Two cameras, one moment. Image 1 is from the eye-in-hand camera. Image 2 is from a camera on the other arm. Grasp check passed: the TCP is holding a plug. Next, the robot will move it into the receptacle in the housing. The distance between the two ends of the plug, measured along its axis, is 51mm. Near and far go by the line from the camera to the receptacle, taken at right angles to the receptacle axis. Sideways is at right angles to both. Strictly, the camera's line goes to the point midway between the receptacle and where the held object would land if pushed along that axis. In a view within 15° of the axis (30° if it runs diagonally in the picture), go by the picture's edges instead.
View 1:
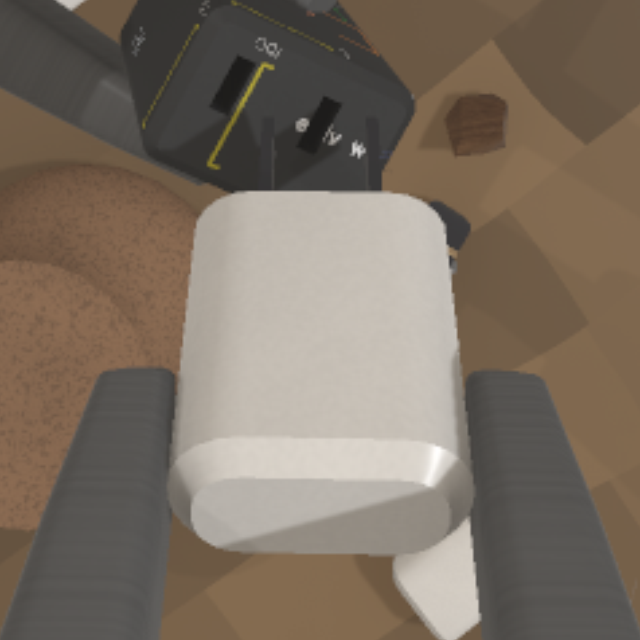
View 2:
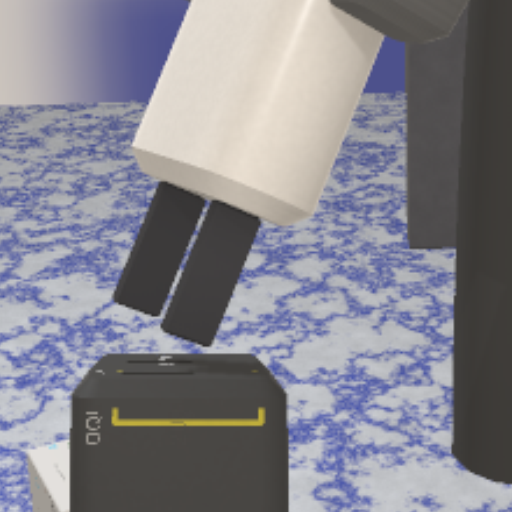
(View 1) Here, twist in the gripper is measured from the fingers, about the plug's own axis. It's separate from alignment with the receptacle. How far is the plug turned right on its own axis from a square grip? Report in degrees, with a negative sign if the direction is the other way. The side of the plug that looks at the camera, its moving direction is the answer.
1
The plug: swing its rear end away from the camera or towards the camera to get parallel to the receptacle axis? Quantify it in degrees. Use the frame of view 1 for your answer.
12 degrees towards
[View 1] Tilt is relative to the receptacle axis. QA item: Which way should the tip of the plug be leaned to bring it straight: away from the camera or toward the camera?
The tip should be leaned 12° away from the camera.
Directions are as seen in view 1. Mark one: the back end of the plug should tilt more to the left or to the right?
right
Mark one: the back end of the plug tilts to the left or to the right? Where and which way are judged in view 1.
left
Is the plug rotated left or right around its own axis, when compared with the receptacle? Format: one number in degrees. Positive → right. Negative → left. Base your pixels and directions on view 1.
-31
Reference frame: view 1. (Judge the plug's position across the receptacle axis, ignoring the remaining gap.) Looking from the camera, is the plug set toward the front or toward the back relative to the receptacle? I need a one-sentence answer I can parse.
It is set toward the back.
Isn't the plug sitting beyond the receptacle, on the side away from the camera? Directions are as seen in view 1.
Yes
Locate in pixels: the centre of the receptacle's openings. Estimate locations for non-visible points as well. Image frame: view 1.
(276,105)
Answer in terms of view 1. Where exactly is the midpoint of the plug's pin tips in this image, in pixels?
(320,134)
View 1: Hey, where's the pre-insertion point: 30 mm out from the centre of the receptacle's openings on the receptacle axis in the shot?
(329,209)
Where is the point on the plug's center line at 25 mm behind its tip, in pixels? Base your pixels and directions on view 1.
(320,291)
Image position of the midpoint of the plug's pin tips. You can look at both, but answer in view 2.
(158,323)
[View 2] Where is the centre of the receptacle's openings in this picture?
(158,367)
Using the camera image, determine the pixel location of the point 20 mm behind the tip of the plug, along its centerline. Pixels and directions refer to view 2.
(223,164)
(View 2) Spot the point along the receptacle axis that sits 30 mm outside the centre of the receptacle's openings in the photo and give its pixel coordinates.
(159,98)
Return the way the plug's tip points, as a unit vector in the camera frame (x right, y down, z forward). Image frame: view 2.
[-0.38, 0.92, -0.07]
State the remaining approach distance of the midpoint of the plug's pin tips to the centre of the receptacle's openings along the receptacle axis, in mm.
4.4 mm
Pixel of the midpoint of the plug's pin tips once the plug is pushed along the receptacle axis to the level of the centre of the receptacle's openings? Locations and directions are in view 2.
(158,362)
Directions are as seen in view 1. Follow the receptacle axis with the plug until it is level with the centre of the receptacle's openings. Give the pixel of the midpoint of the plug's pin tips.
(312,121)
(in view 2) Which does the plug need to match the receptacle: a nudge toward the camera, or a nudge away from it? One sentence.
It needs a nudge toward the camera.
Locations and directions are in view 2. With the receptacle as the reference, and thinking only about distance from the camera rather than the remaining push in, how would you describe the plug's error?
Further from the camera than the target
